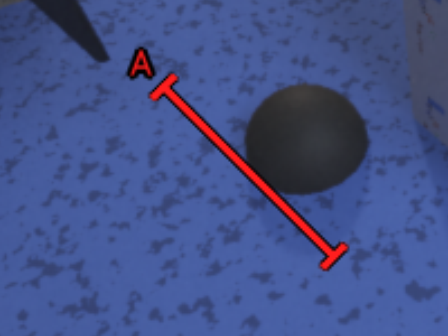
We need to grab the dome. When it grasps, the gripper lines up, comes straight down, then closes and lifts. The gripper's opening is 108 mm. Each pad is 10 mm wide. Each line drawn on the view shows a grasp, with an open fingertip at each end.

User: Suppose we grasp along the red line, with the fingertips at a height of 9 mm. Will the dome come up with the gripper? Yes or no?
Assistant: No
